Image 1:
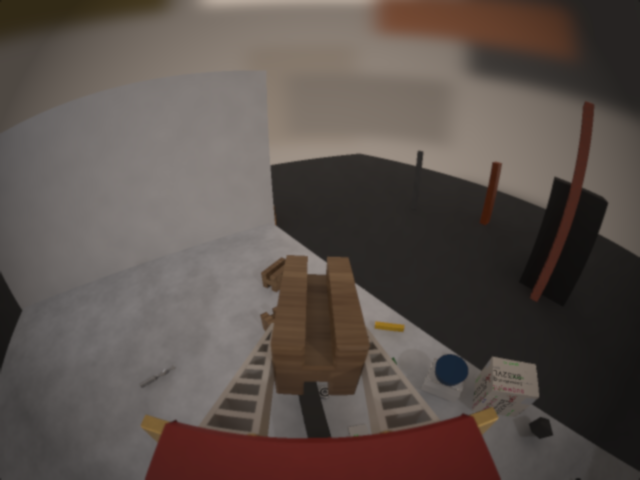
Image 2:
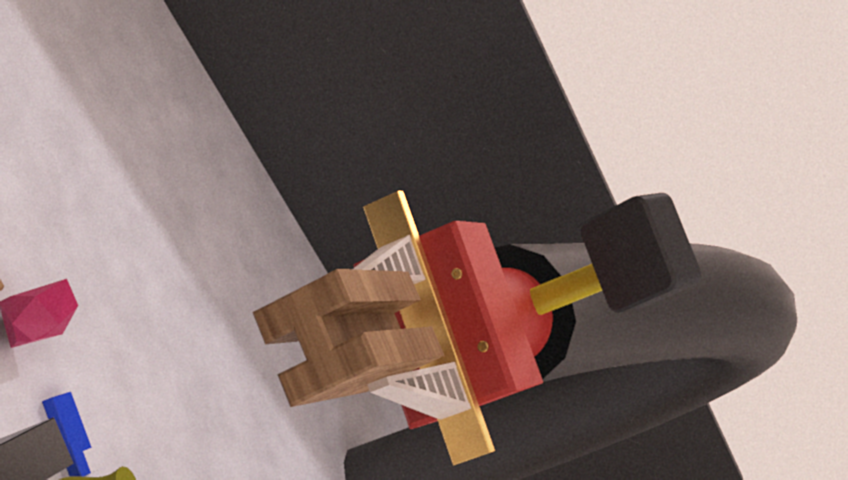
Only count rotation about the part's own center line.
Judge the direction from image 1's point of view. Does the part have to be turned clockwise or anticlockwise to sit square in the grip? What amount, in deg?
4° anticlockwise

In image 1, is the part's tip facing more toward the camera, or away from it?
Away

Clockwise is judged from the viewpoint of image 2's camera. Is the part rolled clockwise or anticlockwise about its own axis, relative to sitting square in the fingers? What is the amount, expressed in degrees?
4° anticlockwise

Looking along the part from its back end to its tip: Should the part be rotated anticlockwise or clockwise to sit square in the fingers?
Anticlockwise

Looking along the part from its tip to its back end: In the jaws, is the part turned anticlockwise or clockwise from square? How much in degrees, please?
4° anticlockwise
